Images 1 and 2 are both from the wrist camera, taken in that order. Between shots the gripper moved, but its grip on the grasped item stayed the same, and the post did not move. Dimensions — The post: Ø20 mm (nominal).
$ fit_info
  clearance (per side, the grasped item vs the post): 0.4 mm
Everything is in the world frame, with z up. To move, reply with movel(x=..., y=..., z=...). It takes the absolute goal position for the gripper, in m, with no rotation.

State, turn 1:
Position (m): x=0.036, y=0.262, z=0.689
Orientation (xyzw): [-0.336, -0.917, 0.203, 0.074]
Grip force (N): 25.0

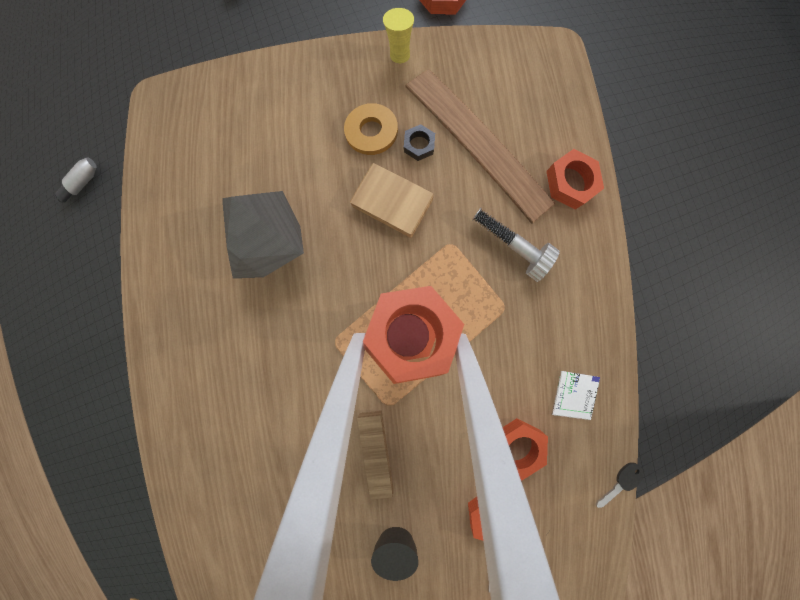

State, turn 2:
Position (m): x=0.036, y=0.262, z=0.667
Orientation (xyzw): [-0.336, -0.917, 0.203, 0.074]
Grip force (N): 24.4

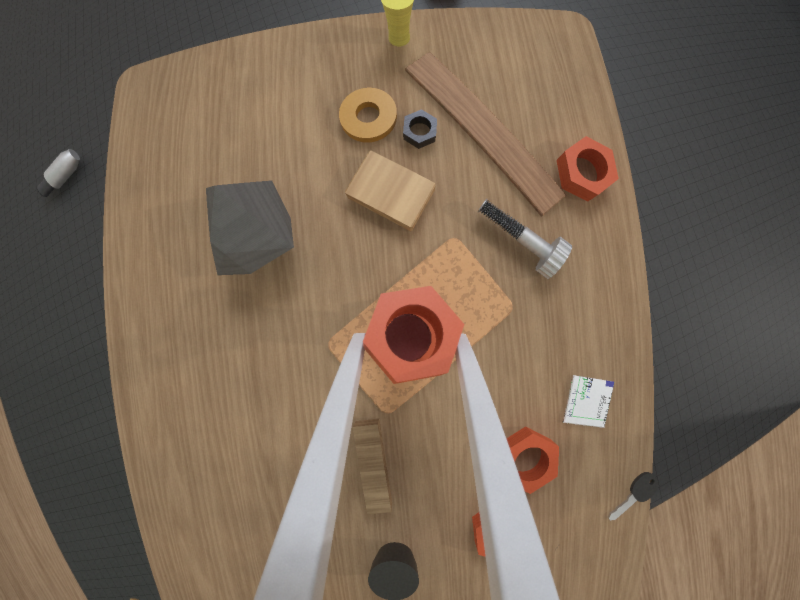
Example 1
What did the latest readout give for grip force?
24.4 N
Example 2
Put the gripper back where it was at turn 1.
movel(x=0.036, y=0.262, z=0.689)
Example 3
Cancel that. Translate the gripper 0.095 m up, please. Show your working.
Now at x=0.036, y=0.262, z=0.667
Move by x=0.000, y=0.000, z=0.095
x: 0.036 + 0.000 = 0.036
y: 0.262 + 0.000 = 0.262
z: 0.667 + 0.095 = 0.762
Final answer: movel(x=0.036, y=0.262, z=0.762)
